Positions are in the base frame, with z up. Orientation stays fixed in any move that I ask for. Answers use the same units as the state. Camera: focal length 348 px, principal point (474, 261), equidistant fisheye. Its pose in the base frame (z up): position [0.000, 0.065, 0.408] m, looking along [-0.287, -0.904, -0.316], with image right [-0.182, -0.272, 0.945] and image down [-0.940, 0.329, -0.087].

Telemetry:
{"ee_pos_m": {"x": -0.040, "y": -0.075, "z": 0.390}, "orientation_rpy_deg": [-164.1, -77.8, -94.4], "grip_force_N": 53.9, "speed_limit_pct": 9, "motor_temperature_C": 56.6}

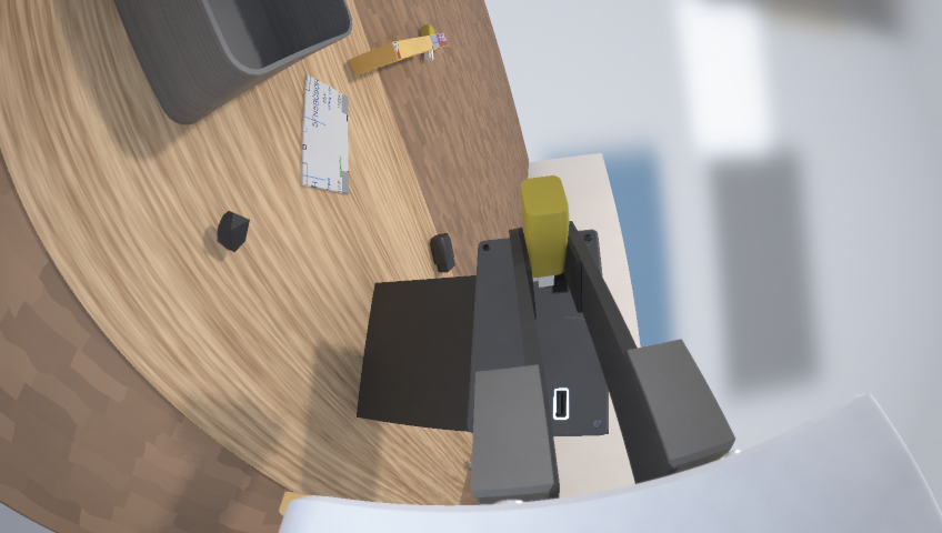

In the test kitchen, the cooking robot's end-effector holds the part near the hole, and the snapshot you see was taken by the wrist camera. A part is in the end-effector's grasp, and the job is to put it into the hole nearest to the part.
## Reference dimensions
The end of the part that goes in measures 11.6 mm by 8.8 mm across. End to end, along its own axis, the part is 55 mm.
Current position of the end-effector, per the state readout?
{"x": -0.040, "y": -0.075, "z": 0.390}
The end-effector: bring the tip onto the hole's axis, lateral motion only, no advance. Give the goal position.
{"x": -0.038, "y": -0.077, "z": 0.396}
